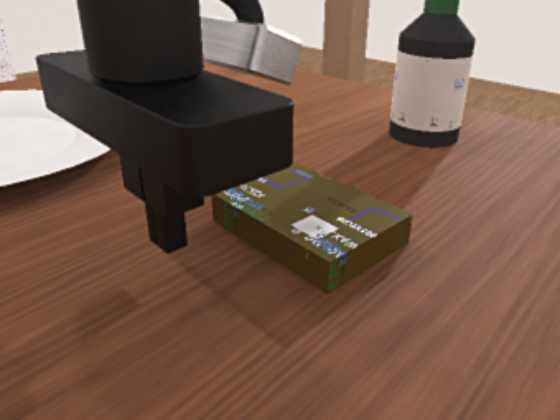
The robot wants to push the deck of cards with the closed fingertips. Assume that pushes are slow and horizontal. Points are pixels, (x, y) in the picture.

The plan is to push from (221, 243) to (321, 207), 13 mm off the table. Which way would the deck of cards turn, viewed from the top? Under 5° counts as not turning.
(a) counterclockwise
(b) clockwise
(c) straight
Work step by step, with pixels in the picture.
In the picture, it goes mostly right.
The center of mass is at (309, 217). Projected to the push's height, it's at (309, 211).
The push's line passes through the center of mass.
Pushing right, through the center of mass, slides it with almost no turn.
Answer: c
